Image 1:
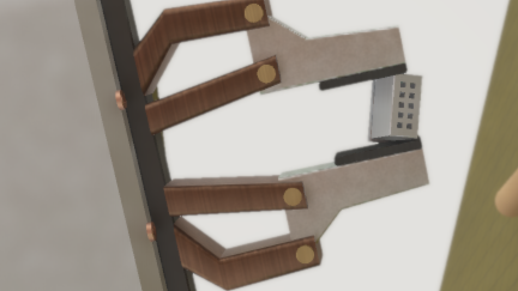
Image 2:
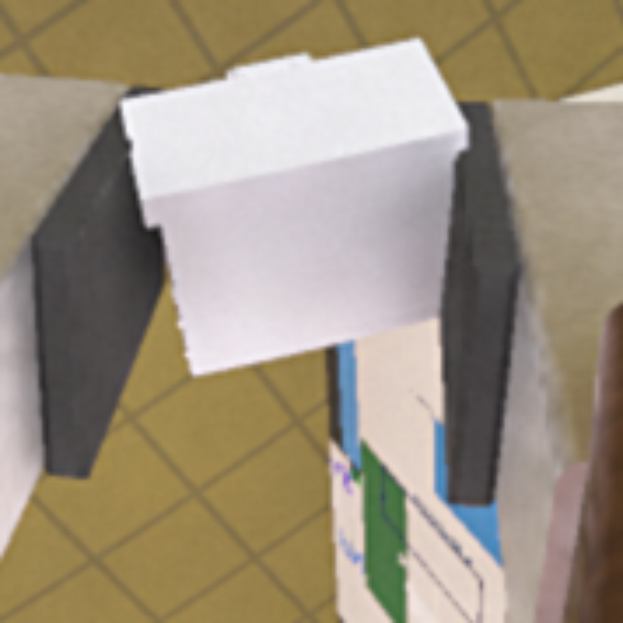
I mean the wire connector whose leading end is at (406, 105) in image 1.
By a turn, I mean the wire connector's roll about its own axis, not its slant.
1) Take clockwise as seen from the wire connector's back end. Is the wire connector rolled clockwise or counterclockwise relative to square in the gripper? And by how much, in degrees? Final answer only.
counterclockwise, 18 degrees

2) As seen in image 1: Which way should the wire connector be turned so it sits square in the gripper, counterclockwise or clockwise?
counterclockwise

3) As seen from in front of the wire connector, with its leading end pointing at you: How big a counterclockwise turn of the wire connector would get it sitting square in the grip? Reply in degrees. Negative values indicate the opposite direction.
18
